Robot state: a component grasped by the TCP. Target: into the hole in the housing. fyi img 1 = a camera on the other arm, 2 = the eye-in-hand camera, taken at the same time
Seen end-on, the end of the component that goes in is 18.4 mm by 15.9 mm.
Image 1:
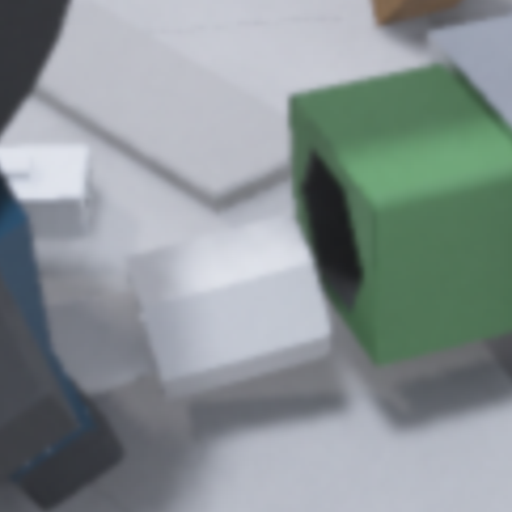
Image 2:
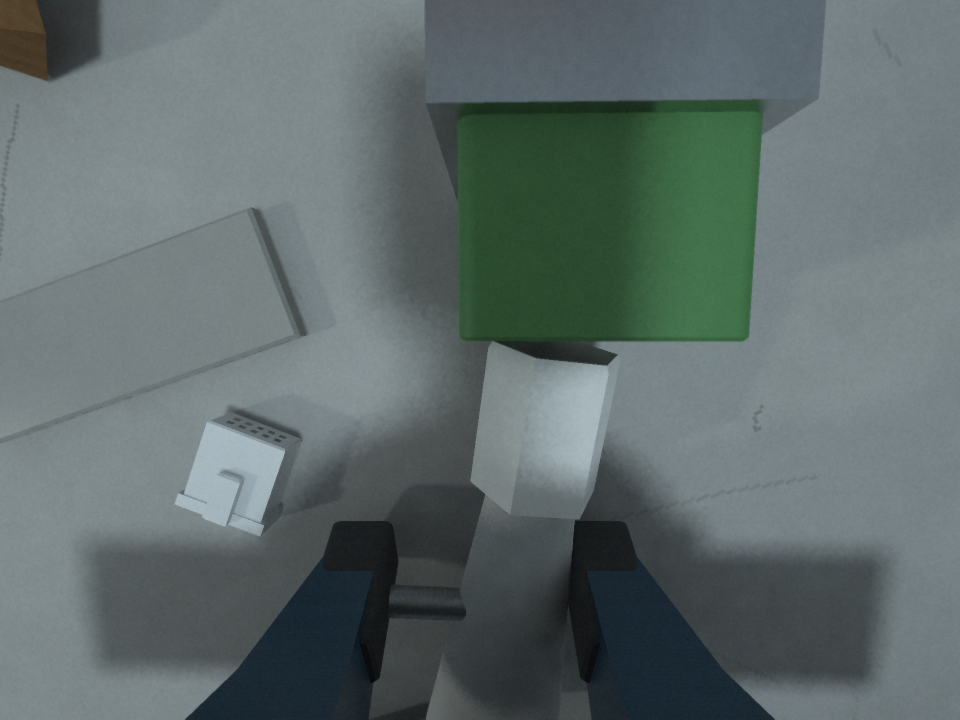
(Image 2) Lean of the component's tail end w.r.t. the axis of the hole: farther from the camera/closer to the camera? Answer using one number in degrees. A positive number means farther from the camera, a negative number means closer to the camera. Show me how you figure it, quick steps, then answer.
Leading end at [556, 347]
50 mm back along its center line: [504, 650]
If it were straight, that would be at [550, 688]
The difference has a component of 26.0 px farther from the camera
At about 4.94 px/mm, that's 26.0 / 4.94 = 5.3 mm
Its tail end leans asin(5.3 / 50) = 6° that way, so its leading end points closer to the camera
So: 6
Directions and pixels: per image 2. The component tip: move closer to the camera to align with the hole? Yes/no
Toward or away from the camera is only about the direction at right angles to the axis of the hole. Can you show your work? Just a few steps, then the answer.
Image 2: leading end at [556, 347], hole at [580, 334]
Image 1: leading end at [311, 284], hole at [331, 230]
Let g be the gap along the axis, d the offset away from image 2's camera, and s the offset to the right in image 2
s ≈ -2.9 mm
In image 2 it looks 1.9 mm out along the axis: 1.0 g - 0.05 d = 1.9
In image 1 it looks 5.8 mm across the axis (down is positive): 0.9 d + 0.44 s = 5.8
Solving: g = 2.3 mm, d = 7.9 mm
So: yes
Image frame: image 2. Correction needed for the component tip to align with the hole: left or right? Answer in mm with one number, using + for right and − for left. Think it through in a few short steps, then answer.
Leading end at [556, 347], hole at [580, 334]
Gap along the axis ≈ 2.3 mm
Pushed straight in, it lands at [556, 331]
Its miss has a component of 23.9 px left
Scale that way ≈ 8.11 px/mm
Offset = 23.9 / 8.11 = 2.9 mm
So: 2.9
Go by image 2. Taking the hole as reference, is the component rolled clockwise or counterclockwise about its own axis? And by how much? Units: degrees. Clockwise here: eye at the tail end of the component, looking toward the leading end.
7° clockwise
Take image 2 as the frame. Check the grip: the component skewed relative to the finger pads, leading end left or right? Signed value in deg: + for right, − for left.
7
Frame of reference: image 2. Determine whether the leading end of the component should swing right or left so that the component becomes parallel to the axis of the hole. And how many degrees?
9° left
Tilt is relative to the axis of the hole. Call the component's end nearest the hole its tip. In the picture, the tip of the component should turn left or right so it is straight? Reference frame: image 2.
left
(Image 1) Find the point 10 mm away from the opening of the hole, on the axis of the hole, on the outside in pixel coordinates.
[252, 249]
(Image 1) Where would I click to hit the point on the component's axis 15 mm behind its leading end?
[191, 317]
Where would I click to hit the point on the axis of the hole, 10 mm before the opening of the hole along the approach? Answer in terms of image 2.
[578, 418]
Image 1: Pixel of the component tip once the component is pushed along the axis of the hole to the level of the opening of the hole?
[329, 280]
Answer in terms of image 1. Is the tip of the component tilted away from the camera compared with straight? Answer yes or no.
no
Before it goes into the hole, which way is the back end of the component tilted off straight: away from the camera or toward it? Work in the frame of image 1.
The back end is tilted 10° away from the camera.
